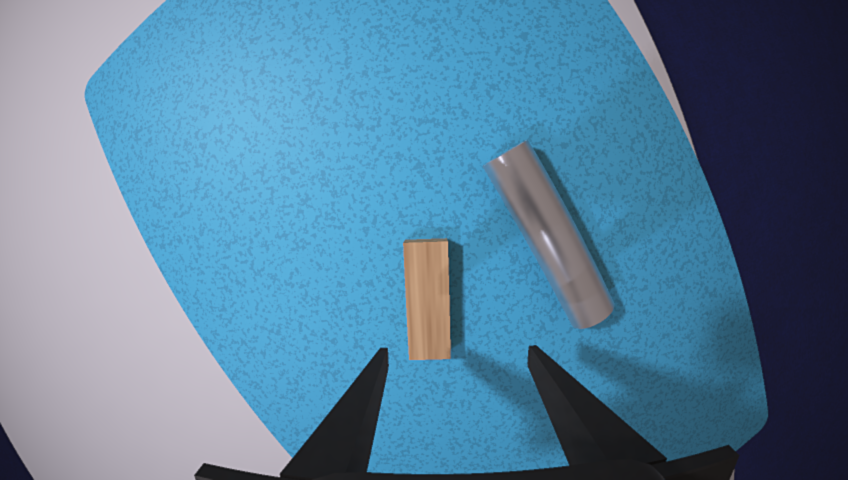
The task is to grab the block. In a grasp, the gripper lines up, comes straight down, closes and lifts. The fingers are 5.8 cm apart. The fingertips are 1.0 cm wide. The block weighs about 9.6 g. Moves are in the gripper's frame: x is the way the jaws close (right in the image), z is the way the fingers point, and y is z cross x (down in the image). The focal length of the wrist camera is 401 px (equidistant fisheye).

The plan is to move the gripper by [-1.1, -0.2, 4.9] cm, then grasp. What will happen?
It's held firmly, and lifts cleanly.

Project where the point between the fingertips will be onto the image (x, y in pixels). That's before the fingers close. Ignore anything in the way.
[432, 315]

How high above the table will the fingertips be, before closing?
0.4 cm
